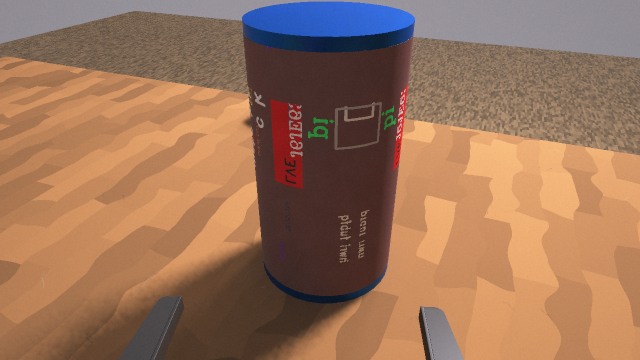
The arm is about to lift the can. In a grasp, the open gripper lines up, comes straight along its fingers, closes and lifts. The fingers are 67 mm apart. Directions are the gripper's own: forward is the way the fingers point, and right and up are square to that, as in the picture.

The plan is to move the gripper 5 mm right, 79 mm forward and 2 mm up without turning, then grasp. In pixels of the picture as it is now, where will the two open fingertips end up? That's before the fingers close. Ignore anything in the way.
(251, 161) and (404, 165)

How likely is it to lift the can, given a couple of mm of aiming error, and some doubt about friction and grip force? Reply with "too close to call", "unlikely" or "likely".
too close to call

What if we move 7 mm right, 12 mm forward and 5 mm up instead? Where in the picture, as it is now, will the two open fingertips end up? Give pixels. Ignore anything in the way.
(216, 259) and (439, 267)

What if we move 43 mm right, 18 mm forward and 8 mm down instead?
(335, 281) and (543, 289)

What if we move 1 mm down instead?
(183, 303) and (419, 313)

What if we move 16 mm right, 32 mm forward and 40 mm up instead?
(248, 129) and (475, 134)

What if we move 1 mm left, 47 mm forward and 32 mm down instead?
(229, 268) and (390, 274)

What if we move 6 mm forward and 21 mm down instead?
(200, 332) and (408, 341)
